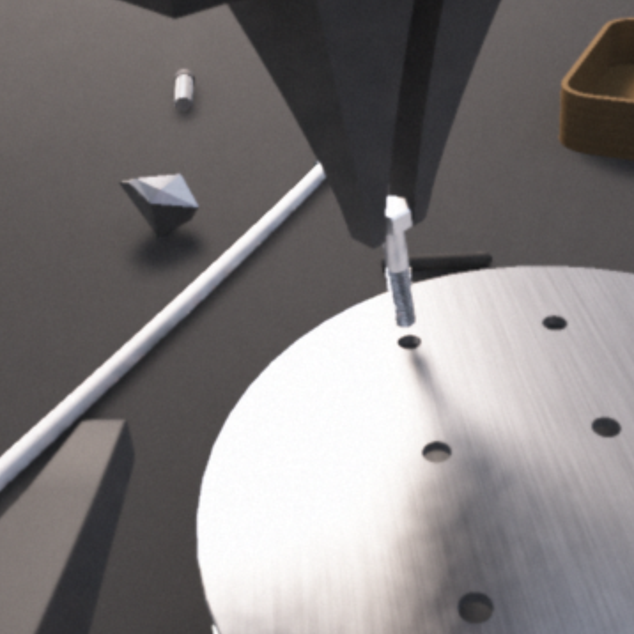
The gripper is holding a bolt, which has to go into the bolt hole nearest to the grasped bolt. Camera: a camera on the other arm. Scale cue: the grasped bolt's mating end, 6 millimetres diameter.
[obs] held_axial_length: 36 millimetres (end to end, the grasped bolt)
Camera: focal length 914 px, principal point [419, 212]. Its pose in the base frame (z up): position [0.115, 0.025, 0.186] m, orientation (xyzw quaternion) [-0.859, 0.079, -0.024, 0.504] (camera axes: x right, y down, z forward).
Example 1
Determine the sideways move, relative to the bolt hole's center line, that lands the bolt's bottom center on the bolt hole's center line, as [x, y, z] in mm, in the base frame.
[0.5, -1.2, 0.0]
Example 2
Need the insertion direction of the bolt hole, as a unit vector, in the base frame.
[0.00, 0.00, -1.00]
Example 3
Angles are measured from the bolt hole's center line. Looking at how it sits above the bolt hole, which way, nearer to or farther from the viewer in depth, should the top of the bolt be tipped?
Away from the viewer
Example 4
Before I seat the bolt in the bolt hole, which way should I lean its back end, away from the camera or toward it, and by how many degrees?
Away from the camera, by 3 degrees.
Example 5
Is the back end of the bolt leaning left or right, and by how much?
Left, 4°
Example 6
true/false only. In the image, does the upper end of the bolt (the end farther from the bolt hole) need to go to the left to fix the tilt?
false
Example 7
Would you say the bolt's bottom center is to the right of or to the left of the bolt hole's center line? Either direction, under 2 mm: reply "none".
none
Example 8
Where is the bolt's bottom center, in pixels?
[405, 322]
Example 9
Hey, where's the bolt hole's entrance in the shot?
[409, 341]
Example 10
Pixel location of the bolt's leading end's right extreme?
[416, 320]
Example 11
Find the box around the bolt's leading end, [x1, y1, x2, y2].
[394, 315, 416, 329]
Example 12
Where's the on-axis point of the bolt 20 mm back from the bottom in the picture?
[396, 260]
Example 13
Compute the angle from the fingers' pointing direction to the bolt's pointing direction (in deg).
5
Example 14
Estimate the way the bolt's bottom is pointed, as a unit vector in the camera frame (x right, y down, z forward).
[0.10, 0.84, 0.53]
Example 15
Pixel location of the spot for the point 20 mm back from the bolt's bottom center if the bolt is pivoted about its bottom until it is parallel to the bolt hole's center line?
[401, 257]
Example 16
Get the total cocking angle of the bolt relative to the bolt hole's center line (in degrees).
5
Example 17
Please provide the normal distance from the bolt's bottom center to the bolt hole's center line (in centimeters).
0.13
